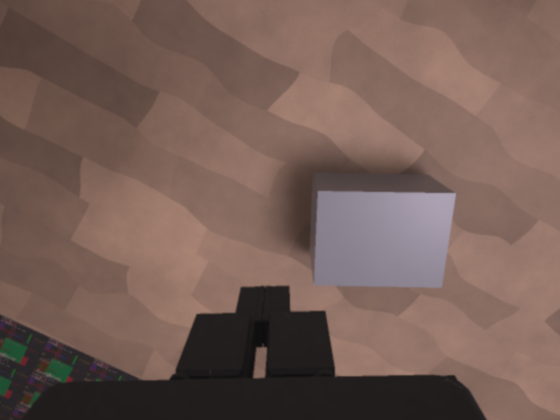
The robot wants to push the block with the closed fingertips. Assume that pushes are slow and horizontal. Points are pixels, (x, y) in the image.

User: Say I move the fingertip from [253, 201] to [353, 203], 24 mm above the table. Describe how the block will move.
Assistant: It slides, and turns clockwise by about 15° (seen from above).
